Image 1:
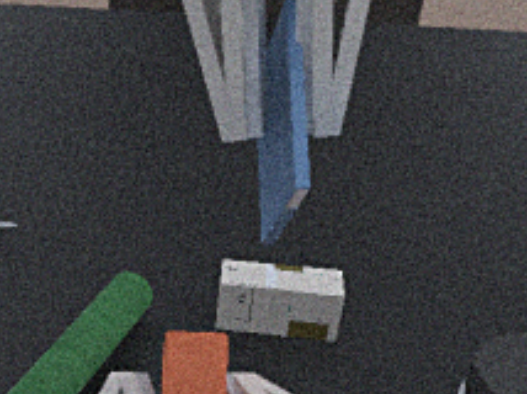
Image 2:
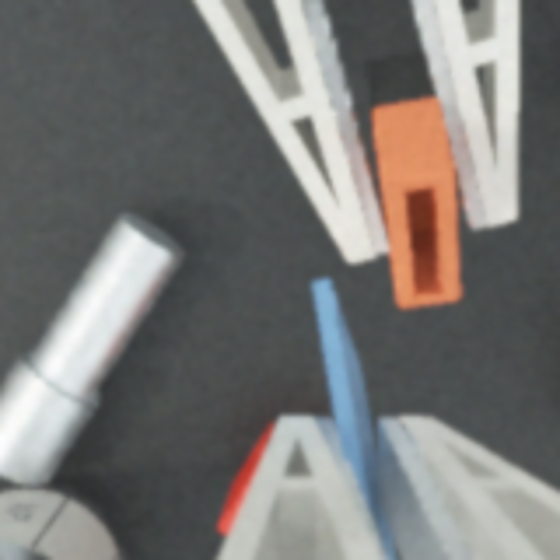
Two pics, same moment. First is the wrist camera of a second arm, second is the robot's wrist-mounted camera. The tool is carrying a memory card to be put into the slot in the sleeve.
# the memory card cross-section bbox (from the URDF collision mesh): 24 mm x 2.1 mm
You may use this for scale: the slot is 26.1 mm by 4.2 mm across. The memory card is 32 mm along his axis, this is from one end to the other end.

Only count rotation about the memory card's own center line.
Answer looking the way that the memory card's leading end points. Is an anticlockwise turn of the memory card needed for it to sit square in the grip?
no
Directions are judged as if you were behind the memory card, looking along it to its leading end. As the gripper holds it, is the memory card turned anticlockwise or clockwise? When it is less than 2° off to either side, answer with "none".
anticlockwise
